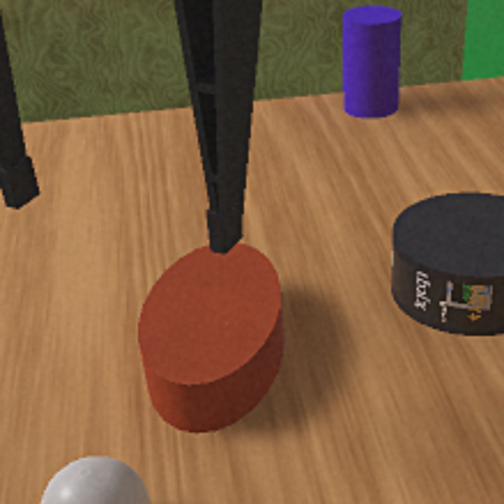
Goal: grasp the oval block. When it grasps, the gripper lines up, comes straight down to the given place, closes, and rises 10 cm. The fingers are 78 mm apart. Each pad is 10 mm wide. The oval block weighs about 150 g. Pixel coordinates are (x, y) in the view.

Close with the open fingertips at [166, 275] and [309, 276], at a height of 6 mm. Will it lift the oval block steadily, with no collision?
No
